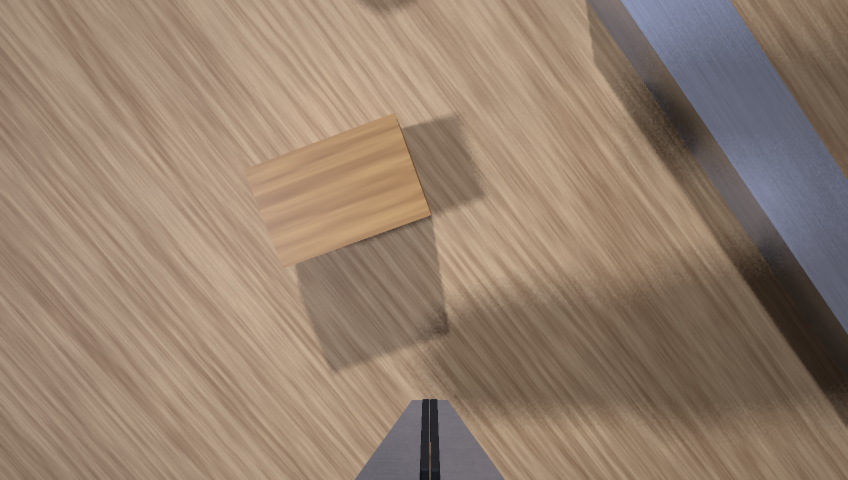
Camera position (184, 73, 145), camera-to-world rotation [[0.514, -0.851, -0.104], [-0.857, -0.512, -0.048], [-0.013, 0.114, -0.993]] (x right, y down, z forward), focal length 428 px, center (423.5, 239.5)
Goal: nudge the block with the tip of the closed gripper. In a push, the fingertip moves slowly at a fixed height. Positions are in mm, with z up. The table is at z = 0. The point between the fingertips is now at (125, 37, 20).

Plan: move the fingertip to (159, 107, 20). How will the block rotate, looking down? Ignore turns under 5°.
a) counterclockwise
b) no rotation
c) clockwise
c
